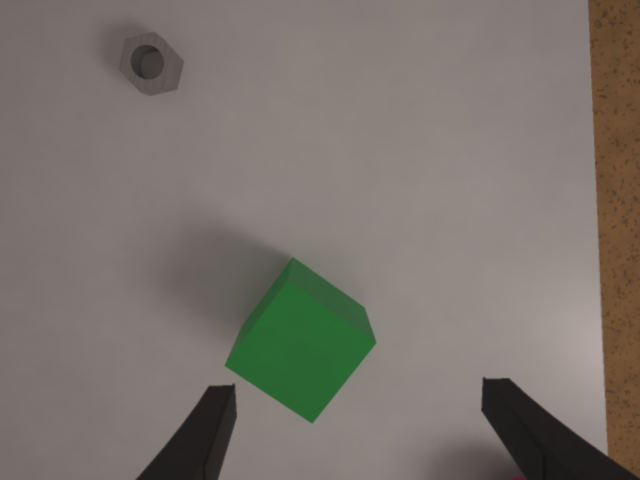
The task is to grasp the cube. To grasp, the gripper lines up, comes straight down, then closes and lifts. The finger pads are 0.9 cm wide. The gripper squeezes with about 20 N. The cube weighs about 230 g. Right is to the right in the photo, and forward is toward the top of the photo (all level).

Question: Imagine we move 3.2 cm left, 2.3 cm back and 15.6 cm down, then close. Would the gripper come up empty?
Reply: Yes

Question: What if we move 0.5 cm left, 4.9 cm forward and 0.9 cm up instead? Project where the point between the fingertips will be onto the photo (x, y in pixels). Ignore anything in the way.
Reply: (341, 208)
